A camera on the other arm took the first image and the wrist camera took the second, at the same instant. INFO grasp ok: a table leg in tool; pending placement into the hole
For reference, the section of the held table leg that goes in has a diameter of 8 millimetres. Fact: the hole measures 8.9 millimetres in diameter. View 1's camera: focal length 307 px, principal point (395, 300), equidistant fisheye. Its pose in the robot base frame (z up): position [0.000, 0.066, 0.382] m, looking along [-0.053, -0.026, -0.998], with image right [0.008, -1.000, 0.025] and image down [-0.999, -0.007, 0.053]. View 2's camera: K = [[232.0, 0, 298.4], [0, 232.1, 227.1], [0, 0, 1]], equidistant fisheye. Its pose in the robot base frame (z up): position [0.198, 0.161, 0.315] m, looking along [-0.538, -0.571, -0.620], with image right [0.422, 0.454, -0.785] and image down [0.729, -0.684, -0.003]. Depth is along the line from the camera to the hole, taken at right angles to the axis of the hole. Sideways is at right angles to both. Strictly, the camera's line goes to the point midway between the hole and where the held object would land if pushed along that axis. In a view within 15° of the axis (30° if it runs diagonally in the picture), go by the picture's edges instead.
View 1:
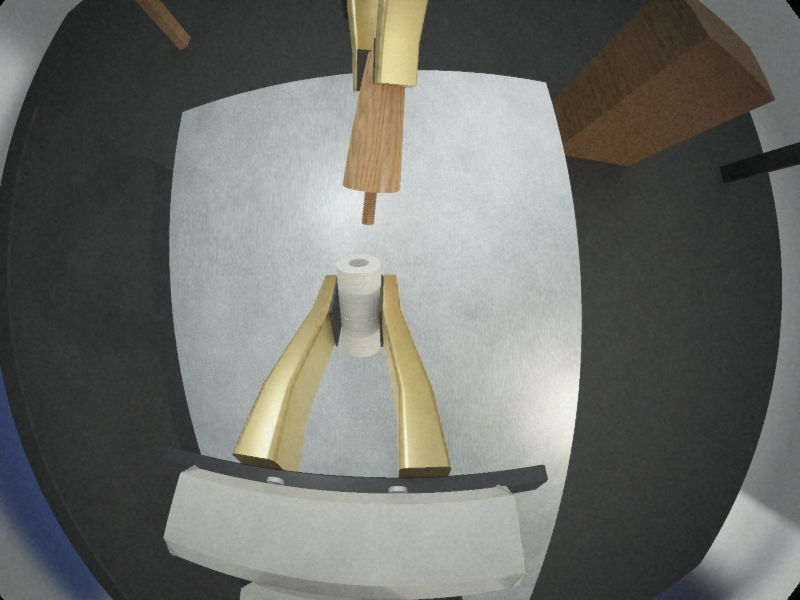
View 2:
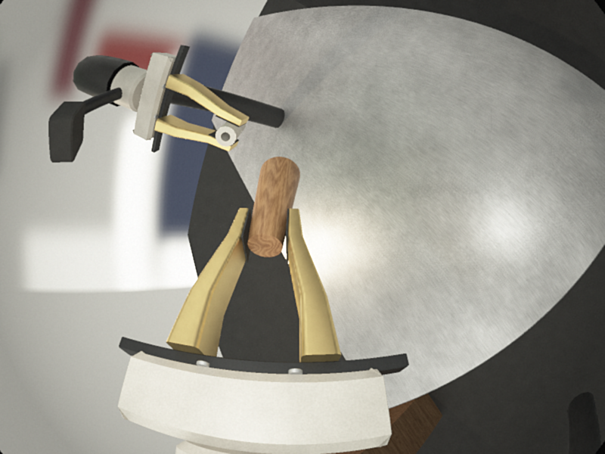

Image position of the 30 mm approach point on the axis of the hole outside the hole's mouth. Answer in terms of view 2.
(215, 148)
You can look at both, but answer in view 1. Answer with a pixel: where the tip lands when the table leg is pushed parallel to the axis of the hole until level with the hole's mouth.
(367, 224)
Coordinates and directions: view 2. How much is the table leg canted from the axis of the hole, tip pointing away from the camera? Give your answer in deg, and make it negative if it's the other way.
-6
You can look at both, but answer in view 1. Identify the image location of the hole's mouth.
(358, 262)
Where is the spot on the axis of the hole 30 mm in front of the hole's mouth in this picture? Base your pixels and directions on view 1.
(356, 194)
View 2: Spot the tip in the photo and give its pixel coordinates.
(283, 161)
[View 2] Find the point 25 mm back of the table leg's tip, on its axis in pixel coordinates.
(279, 175)
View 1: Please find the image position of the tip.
(367, 223)
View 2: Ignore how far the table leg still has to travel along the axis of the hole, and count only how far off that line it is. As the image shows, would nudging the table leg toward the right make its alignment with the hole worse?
Yes
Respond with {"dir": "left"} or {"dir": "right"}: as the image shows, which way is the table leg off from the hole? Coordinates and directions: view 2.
{"dir": "right"}
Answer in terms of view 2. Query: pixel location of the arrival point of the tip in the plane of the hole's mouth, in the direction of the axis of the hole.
(283, 161)
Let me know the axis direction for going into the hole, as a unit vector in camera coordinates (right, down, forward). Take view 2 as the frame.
[-0.01, -0.64, 0.77]
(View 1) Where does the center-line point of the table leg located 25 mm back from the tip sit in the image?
(371, 183)
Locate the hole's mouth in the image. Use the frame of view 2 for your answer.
(225, 136)
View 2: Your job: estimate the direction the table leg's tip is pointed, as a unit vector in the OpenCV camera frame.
[0.05, -0.71, 0.71]
